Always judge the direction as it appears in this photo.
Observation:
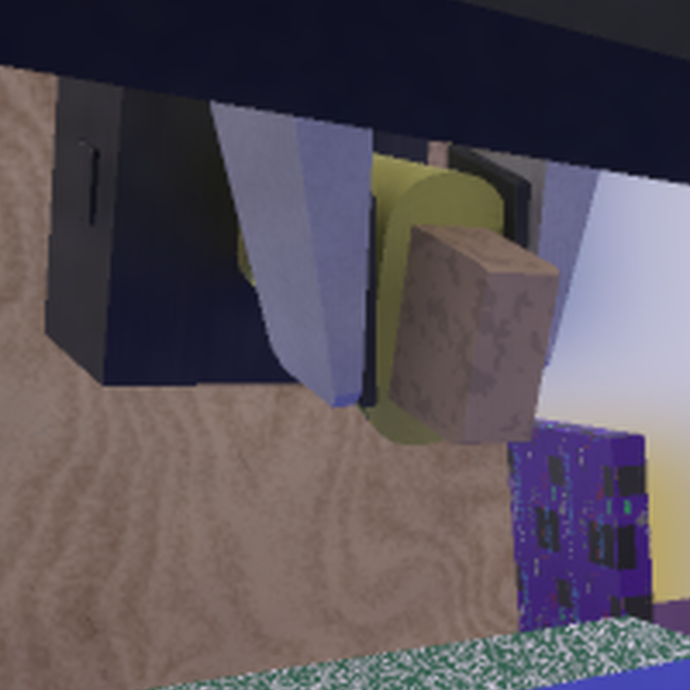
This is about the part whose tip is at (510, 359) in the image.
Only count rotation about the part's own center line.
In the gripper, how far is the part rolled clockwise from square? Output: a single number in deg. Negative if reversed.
8
